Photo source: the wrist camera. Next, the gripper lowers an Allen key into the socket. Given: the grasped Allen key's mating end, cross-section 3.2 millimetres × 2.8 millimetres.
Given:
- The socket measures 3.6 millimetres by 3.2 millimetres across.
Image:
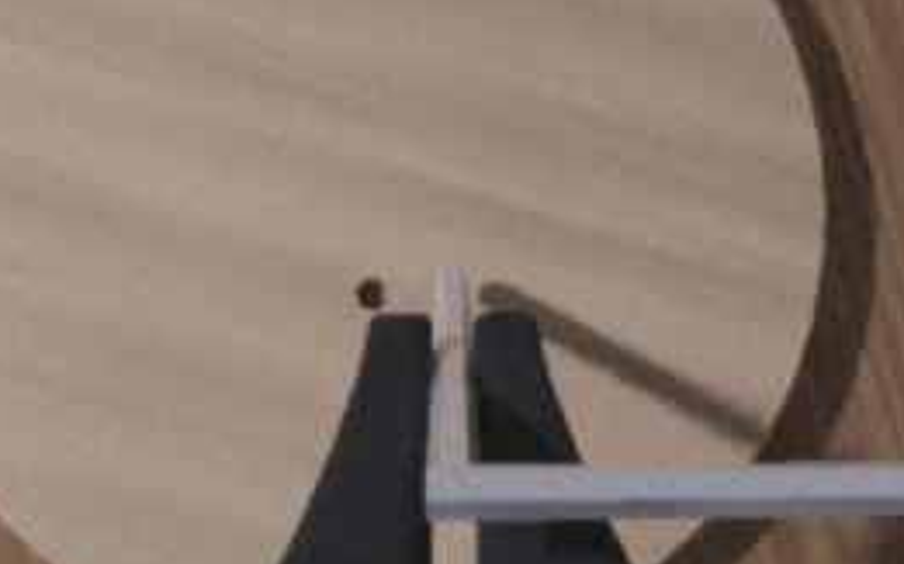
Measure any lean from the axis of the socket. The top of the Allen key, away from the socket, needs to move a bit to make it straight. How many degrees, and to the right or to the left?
10° to the right
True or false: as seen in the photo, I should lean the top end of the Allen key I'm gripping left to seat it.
False
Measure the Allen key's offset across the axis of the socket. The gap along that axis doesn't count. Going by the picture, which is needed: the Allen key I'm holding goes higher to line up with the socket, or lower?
lower
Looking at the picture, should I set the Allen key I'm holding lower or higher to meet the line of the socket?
lower
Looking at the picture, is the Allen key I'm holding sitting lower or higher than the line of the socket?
higher
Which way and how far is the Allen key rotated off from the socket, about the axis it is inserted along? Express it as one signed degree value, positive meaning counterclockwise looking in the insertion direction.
+18°
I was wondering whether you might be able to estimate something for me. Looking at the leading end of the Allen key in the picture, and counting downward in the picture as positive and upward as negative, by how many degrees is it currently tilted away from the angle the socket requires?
-18°
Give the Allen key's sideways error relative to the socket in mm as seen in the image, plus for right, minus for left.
+8 mm
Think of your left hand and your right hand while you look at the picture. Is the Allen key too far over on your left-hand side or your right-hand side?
It's too far over on the right-hand side.
